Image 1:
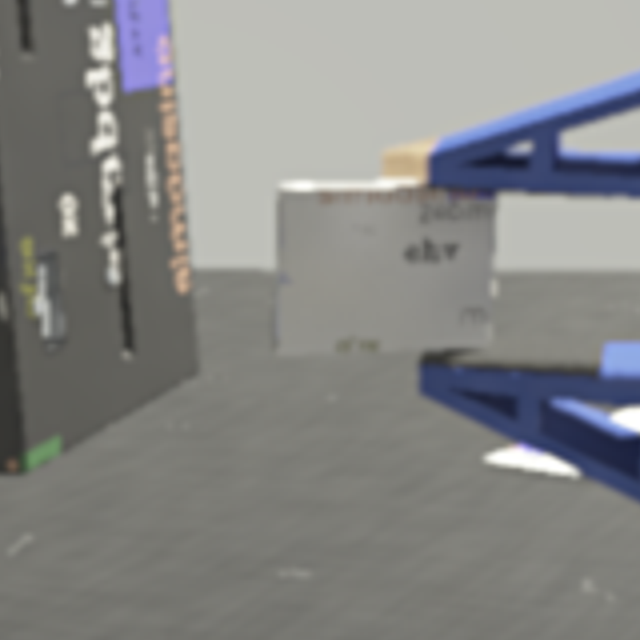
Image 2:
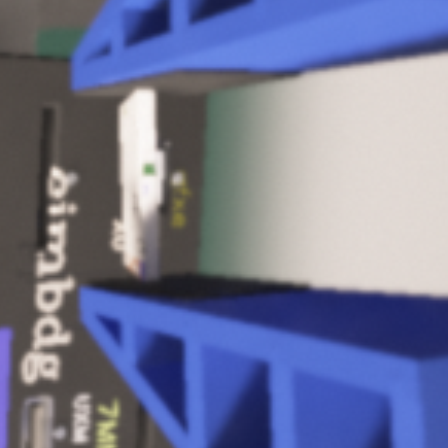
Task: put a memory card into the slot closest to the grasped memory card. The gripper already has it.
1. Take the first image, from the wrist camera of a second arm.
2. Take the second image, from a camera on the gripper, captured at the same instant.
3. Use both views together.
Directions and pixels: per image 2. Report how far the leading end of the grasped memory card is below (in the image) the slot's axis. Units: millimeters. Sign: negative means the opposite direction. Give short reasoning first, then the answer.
Leading end at (129, 186), slot at (48, 178)
Gap along the axis ≈ 23.3 mm
Pushed straight in, it lands at (45, 174)
Its miss has a component of 3.6 px up in the image
Scale that way ≈ 5.82 px/mm
Offset = 3.6 / 5.82 = 0.6 mm
Answer: -0.6
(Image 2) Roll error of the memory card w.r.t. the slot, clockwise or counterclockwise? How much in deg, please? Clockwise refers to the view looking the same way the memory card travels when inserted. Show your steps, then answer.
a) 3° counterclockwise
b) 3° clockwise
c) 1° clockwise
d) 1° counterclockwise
Across its leading end, its midline runs from (126, 108) to (132, 264)
Matched to the slot, that would run from (131, 108) to (128, 264)
So it's rolled about 3° counterclockwise
Answer: a
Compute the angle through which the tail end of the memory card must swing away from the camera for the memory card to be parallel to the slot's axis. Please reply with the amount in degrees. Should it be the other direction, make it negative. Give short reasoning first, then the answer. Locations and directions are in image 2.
If it were straight, the memory card would be seen about 39° from end-on
It's seen about 4° from end-on
Its tail end leans 39 - 4 = 35° closer to the camera, so its leading end points farther from the camera
Answer: 35
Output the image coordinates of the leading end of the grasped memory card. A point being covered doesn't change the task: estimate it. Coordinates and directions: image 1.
(277, 271)
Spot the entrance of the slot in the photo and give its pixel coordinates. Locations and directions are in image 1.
(122, 271)
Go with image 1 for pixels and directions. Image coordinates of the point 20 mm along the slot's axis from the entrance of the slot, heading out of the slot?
(253, 267)
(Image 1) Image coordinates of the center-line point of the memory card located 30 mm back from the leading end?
(479, 264)
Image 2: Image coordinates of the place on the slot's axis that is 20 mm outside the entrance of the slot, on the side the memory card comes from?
(119, 188)
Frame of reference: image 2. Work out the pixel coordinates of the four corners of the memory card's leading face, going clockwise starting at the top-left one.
(119, 108), (133, 108), (139, 263), (125, 264)
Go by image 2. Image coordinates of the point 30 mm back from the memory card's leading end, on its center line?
(147, 185)
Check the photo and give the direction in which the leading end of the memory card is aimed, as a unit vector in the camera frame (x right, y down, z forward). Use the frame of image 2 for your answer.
[0.01, 0.03, 1.00]
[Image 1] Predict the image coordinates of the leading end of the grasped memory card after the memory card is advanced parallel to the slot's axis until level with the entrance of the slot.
(124, 275)
